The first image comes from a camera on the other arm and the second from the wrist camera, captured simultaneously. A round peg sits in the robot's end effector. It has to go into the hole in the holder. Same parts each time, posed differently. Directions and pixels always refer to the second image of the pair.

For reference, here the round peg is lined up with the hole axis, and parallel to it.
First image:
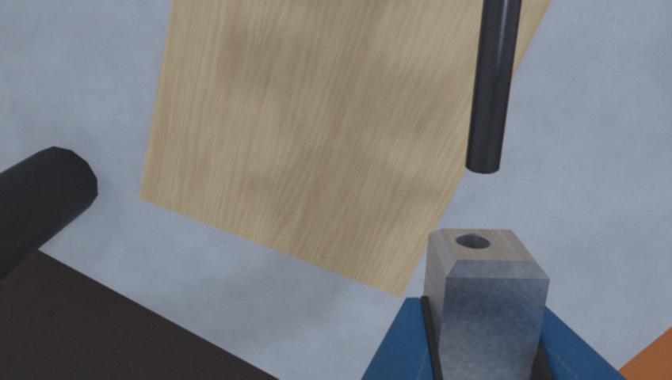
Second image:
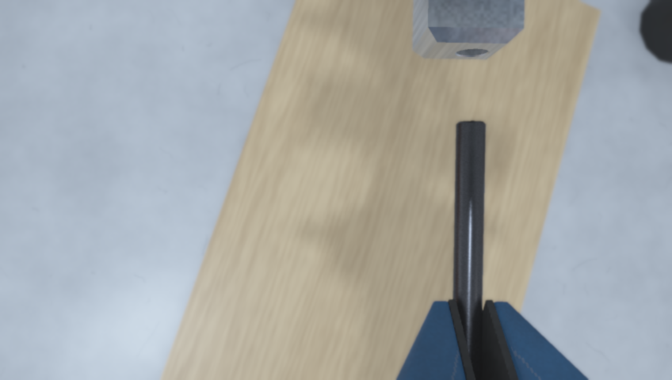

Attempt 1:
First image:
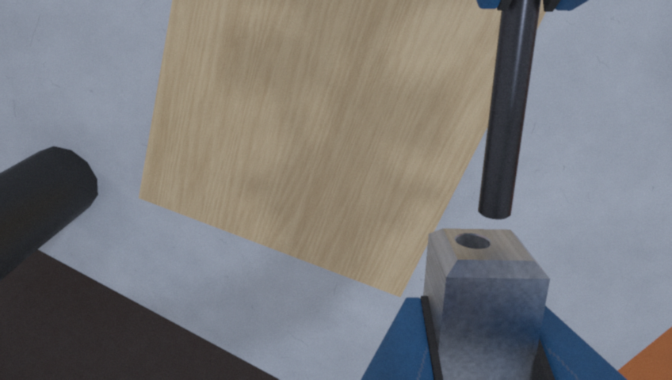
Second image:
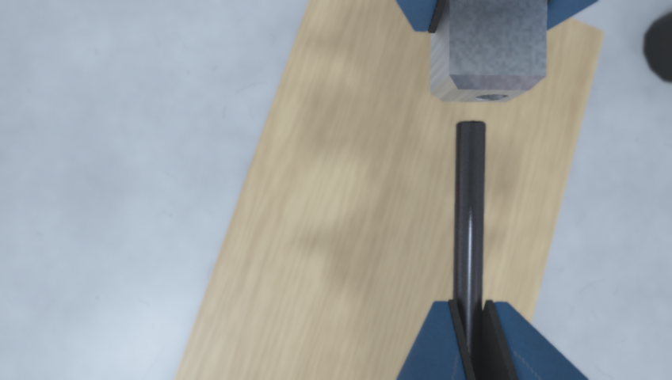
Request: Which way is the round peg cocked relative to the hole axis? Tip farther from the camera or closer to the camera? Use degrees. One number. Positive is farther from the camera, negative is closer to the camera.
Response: -1
